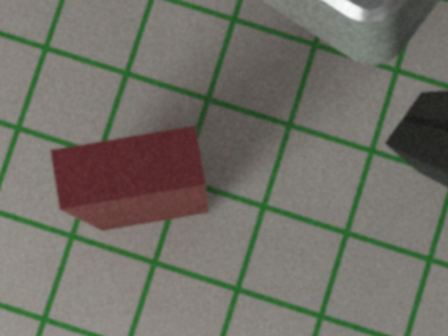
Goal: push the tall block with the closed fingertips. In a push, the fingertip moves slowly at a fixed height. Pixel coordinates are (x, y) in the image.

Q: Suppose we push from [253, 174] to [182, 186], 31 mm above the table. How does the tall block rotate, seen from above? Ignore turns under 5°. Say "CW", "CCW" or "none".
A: none
